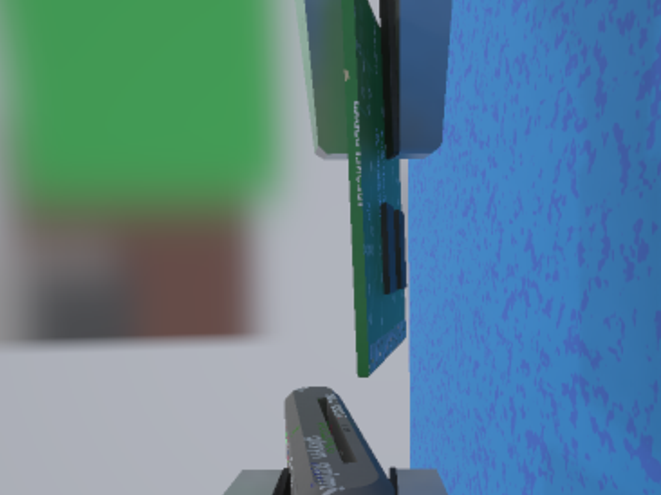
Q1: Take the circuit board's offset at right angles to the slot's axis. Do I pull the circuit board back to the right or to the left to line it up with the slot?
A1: left
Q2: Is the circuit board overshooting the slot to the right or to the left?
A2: right
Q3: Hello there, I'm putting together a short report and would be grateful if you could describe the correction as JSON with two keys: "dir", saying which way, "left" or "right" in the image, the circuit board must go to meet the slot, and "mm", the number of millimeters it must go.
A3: {"dir": "left", "mm": 9}
